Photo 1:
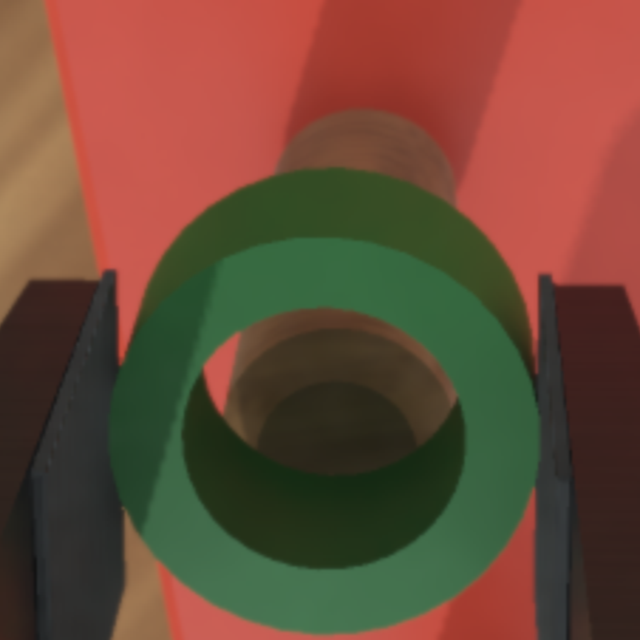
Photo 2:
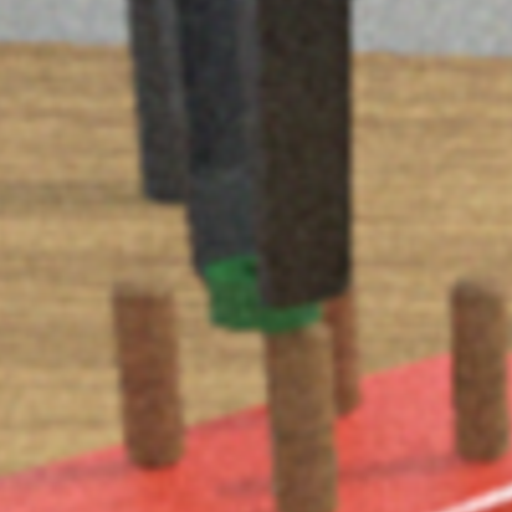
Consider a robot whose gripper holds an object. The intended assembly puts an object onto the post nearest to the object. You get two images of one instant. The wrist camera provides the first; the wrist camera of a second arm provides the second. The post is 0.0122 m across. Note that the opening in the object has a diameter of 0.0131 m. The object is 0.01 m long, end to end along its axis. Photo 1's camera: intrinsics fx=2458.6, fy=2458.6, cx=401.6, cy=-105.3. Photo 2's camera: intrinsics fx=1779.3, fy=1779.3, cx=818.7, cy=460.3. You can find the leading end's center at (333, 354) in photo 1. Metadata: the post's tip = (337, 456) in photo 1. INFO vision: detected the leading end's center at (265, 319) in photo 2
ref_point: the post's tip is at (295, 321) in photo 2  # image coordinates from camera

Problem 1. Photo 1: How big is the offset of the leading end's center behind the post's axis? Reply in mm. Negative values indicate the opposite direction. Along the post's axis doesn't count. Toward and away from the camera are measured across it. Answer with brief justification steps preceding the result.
Photo 1: leading end at (333, 354), post at (337, 456)
Photo 2: leading end at (265, 319), post at (295, 321)
Let g be the gap along the axis, d the offset away from photo 1's camera, and s the offset to the right in photo 1
s ≈ -0.7 mm
In photo 1 it looks -4.9 mm out along the axis: 0.45 g + 0.89 d + 0.01 s = -4.9
In photo 2 it looks 0.4 mm out along the axis: 0.97 g + 0.1 d + 0.24 s = 0.4
Solving: g = 1.2 mm, d = -6.1 mm
Answer: -6.1

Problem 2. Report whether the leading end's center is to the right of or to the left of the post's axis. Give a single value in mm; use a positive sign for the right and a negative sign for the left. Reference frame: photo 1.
-0.7
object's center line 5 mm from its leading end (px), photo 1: (328, 397)
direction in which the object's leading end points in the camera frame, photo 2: [-0.04, 0.94, 0.33]
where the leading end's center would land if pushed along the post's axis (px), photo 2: (265, 326)
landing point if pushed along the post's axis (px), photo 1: (334, 344)

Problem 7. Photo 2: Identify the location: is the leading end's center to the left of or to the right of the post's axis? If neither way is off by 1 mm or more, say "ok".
left

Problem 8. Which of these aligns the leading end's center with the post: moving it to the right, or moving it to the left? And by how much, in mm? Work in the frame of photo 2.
right, 5.3 mm

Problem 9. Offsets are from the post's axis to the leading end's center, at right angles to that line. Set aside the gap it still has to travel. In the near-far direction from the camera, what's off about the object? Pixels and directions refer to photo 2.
It's too near the camera.
